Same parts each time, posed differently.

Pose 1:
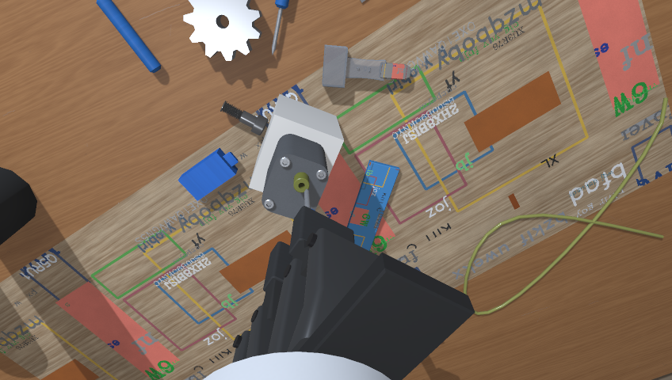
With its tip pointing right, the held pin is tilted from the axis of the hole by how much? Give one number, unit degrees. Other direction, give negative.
-1
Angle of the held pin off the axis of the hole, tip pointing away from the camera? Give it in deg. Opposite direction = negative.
+2

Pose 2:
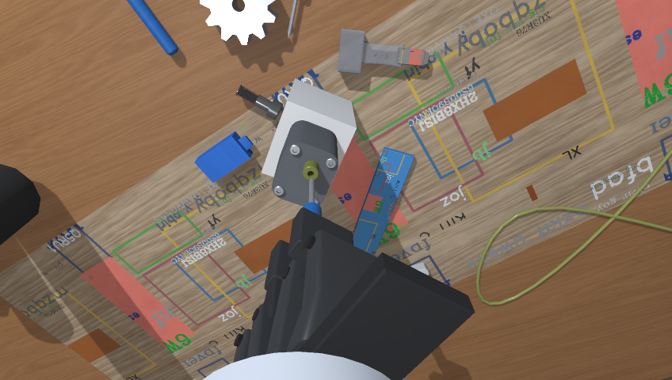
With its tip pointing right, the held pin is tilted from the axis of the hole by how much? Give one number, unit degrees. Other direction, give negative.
-2
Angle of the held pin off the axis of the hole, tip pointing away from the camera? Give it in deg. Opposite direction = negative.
-1

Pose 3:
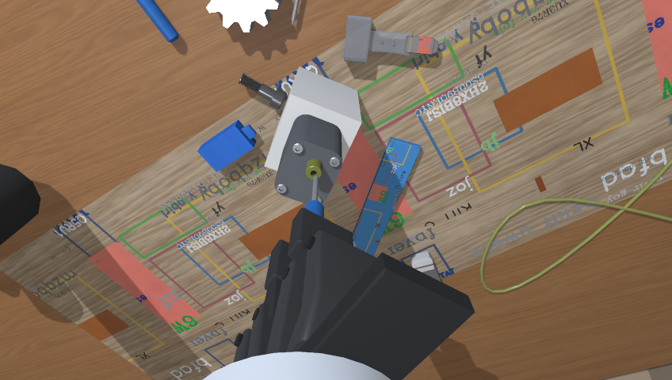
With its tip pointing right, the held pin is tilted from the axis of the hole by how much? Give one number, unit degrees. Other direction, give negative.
-1
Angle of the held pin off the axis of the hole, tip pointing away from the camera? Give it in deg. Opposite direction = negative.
+2

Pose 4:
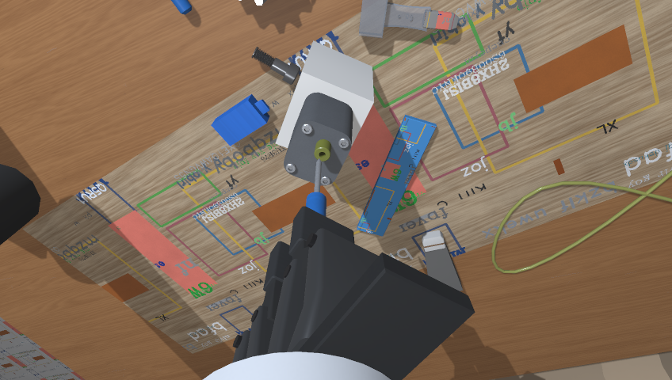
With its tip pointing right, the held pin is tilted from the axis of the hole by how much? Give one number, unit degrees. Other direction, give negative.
-3
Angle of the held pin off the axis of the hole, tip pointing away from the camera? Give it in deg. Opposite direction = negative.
-2
